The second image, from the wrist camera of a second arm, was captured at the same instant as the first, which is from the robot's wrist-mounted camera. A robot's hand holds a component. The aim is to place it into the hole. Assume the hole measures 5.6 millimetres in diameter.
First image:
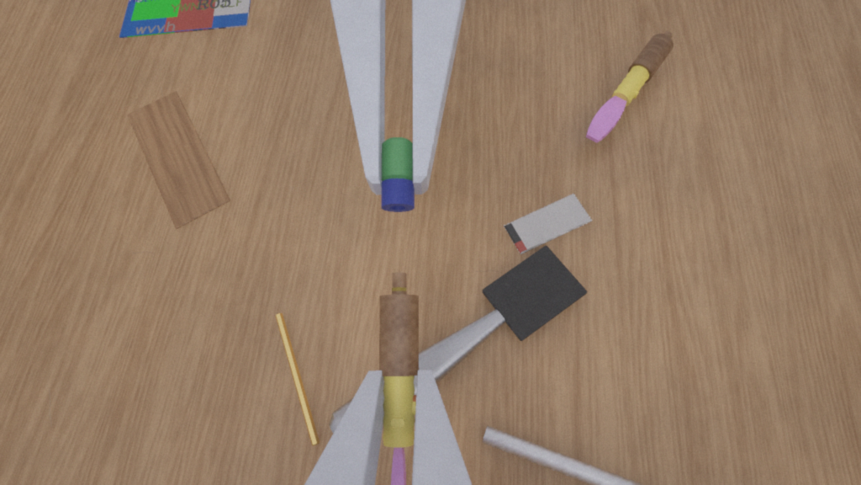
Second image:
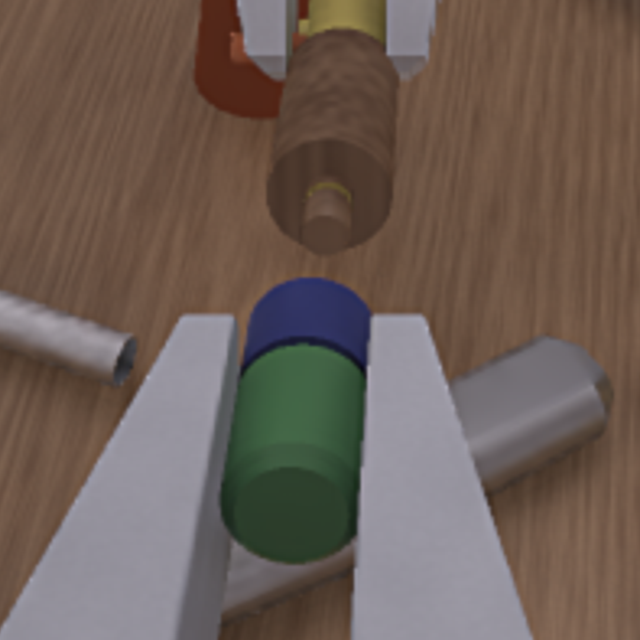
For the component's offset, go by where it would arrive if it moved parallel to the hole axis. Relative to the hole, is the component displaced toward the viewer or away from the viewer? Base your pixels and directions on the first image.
Away from the viewer
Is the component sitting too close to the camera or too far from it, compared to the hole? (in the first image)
Too far
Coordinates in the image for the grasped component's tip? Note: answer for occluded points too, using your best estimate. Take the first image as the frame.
(399, 273)
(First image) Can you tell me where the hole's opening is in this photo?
(397, 207)
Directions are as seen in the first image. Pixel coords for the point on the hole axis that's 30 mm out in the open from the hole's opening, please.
(397, 295)
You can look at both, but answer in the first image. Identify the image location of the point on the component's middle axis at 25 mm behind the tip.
(399, 347)
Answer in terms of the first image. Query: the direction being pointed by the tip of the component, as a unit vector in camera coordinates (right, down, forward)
[-0.01, -0.98, 0.19]
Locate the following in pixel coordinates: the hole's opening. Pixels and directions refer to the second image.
(311, 333)
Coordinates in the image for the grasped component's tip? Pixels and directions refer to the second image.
(324, 235)
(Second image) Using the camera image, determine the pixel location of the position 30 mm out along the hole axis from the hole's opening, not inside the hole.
(330, 163)
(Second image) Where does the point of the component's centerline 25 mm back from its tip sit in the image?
(338, 115)
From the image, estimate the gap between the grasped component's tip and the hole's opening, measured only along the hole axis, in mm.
22
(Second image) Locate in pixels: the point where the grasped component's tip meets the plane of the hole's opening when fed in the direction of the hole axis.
(309, 369)
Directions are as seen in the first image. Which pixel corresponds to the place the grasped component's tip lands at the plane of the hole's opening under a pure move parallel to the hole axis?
(399, 210)
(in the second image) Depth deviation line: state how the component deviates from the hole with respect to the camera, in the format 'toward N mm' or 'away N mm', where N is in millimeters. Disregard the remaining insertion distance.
away 4 mm
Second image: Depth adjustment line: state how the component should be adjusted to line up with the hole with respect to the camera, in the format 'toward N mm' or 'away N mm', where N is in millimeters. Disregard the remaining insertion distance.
toward 4 mm
